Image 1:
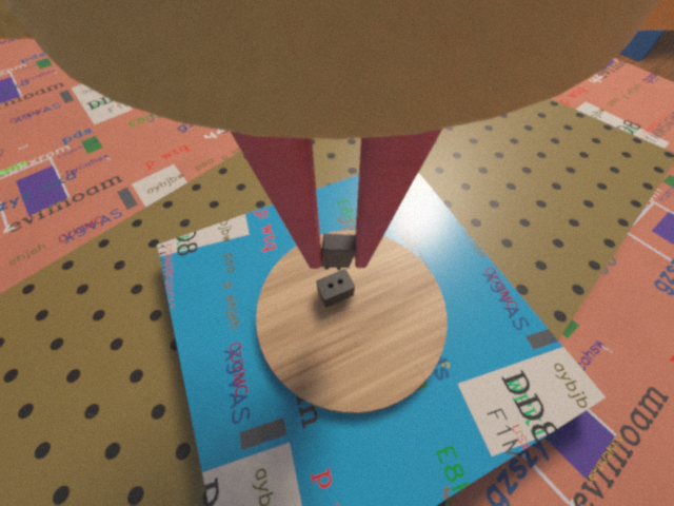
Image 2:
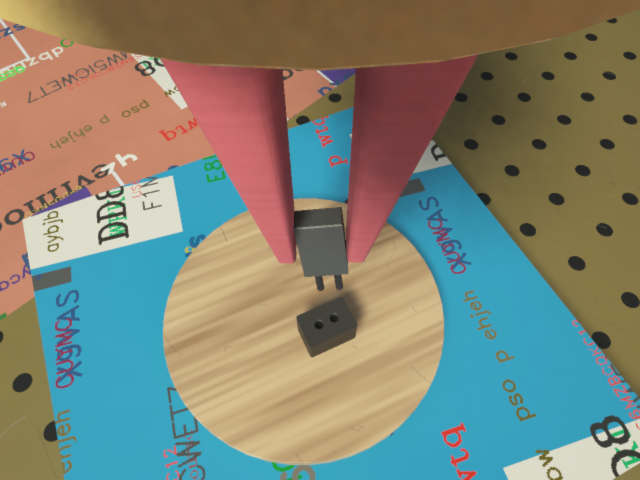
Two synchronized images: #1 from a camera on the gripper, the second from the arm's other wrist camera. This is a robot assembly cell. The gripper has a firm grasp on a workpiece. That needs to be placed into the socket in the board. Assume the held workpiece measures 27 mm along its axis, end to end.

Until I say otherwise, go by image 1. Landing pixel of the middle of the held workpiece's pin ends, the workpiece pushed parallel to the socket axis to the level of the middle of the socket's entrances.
(333, 287)
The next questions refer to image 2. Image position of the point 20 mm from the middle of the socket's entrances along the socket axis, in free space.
(326, 293)
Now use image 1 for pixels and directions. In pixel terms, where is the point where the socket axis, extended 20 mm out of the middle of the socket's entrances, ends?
(334, 262)
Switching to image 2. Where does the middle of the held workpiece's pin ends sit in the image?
(330, 287)
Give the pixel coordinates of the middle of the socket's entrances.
(326, 321)
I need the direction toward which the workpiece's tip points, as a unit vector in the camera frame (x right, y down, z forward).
[0.12, 0.66, 0.74]
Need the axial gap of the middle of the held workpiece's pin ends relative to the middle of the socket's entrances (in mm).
19
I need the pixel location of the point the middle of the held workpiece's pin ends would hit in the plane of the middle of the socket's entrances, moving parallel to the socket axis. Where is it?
(329, 314)
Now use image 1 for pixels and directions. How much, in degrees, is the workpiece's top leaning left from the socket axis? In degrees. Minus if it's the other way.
-6
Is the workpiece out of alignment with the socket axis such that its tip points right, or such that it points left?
Left
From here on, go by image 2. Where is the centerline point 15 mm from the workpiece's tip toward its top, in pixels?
(323, 252)
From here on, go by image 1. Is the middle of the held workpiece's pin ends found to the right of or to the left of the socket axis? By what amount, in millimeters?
1 mm left
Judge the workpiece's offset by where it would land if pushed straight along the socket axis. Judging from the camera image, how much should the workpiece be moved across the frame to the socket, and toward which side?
1 mm toward the right
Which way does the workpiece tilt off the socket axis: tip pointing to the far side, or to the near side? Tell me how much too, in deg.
10 degrees to the far side
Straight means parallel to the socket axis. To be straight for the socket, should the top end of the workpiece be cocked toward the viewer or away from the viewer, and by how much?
Away from the viewer, 10°
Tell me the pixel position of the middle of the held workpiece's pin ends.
(332, 267)
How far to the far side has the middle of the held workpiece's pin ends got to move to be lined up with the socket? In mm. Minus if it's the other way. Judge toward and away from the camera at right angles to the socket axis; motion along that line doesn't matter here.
2
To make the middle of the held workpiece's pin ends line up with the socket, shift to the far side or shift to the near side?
Far side
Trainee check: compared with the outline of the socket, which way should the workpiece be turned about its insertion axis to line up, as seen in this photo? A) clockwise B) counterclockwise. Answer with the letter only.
B
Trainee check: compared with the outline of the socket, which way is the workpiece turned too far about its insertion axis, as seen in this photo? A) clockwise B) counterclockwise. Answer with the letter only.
A
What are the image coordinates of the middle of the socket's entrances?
(335, 283)
